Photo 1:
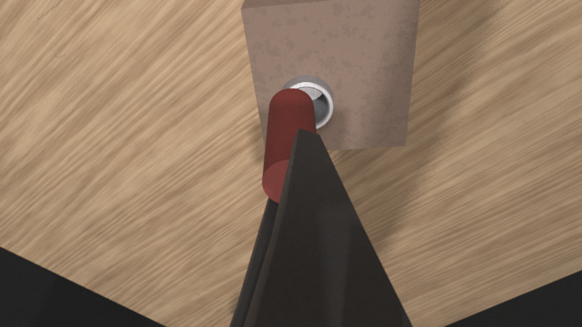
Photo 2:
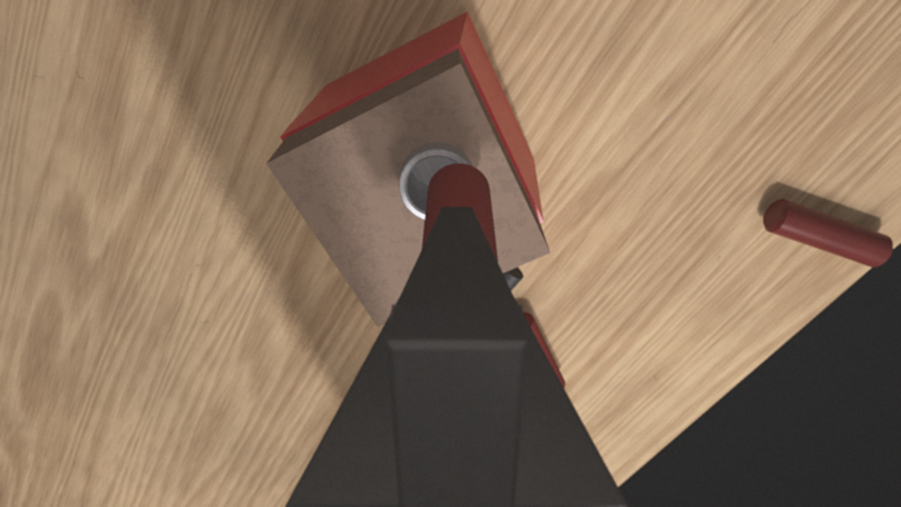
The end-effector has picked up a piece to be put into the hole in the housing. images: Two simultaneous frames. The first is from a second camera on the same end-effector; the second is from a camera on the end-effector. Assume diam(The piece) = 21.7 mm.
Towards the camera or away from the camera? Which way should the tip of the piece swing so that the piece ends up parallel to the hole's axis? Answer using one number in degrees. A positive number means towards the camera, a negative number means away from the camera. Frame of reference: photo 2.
-2.0

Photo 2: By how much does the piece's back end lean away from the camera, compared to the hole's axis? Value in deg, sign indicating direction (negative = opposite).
2.0

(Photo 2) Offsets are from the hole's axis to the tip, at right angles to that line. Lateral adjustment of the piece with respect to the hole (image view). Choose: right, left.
Left
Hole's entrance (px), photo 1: [306, 108]
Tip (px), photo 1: [291, 108]
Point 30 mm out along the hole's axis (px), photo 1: [305, 142]
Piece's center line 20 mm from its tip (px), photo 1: [291, 130]
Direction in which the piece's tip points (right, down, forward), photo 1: [0.00, -0.60, 0.80]
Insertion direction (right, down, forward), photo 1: [0.04, -0.62, 0.79]
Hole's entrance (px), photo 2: [437, 187]
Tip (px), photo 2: [458, 192]
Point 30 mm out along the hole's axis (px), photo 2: [436, 223]
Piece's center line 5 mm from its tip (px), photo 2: [458, 198]
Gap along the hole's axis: 5 mm
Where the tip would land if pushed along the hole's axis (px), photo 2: [458, 186]
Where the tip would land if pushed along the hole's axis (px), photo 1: [291, 103]
